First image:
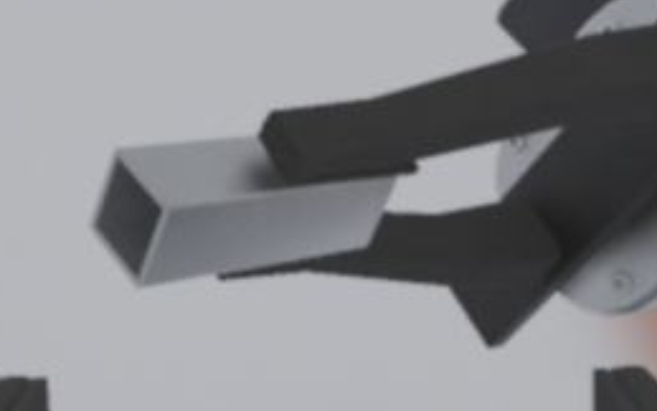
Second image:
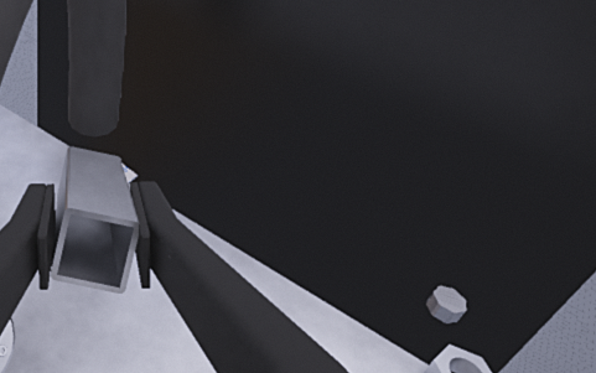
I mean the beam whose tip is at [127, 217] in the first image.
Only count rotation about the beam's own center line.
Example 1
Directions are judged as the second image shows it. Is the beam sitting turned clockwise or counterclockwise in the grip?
Clockwise
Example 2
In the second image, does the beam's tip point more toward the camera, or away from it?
Away
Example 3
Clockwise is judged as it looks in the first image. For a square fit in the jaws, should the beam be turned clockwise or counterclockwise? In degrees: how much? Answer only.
Clockwise, 14°
